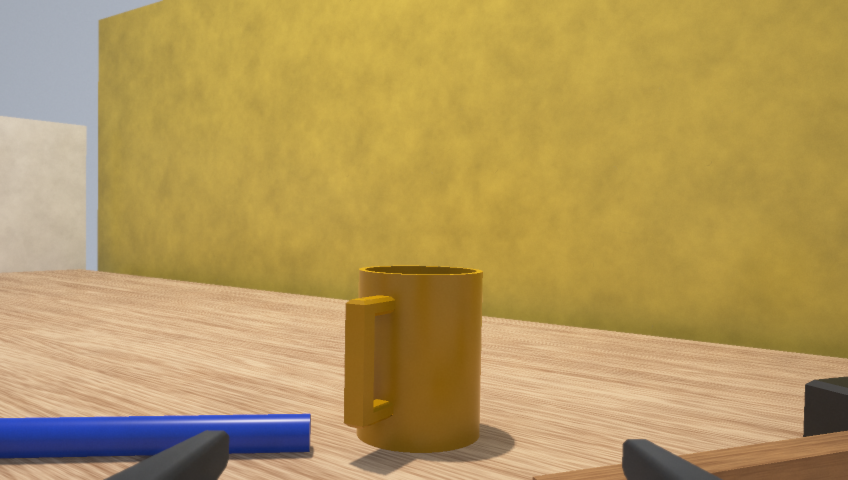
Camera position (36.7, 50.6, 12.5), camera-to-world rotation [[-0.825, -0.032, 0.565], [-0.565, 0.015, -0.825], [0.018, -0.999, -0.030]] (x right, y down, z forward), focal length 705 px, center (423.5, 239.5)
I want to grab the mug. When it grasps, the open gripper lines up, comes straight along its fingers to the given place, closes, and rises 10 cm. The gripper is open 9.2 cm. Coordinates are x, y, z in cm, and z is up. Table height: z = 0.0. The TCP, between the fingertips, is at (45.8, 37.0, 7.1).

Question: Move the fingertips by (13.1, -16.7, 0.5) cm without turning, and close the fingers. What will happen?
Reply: It's held firmly, and lifts cleanly.

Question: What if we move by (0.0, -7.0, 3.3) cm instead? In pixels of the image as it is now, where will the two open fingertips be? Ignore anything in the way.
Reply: (407, 287) and (699, 292)

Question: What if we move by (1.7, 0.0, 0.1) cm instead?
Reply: (184, 430) and (556, 437)
